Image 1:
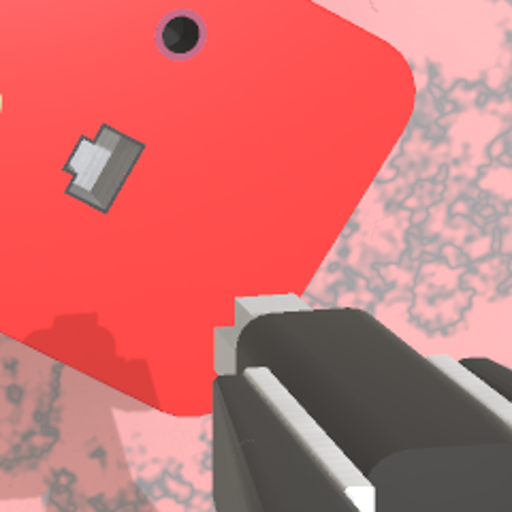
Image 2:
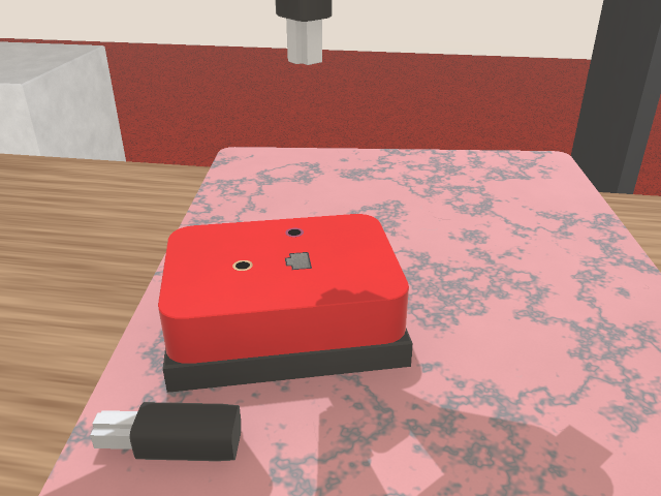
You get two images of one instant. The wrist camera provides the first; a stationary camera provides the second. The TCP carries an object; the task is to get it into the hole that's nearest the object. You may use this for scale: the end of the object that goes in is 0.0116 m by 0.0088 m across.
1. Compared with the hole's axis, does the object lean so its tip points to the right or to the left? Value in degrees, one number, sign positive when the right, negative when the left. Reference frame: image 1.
0
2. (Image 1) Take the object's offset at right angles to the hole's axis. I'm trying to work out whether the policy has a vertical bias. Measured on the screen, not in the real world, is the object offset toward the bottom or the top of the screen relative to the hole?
Bottom
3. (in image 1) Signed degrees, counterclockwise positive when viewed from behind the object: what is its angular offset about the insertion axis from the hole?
+31
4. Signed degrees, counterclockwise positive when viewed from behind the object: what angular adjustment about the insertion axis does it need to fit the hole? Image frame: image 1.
-31
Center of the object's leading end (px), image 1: (263, 344)
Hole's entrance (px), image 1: (104, 169)
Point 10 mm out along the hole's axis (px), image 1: (115, 180)
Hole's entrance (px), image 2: (300, 260)
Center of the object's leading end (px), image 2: (304, 60)
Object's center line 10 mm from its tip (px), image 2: (304, 31)
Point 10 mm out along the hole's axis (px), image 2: (299, 240)
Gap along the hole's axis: 84.8 mm
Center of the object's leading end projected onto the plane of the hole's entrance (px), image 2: (309, 262)
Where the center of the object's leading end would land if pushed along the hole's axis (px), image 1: (118, 189)
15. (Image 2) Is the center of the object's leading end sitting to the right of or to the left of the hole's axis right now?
Right
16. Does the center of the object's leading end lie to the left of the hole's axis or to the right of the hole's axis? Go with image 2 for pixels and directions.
Right
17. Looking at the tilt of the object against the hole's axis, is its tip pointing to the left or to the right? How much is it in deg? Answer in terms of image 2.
0°
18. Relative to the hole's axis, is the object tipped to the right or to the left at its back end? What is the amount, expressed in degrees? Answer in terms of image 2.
0°
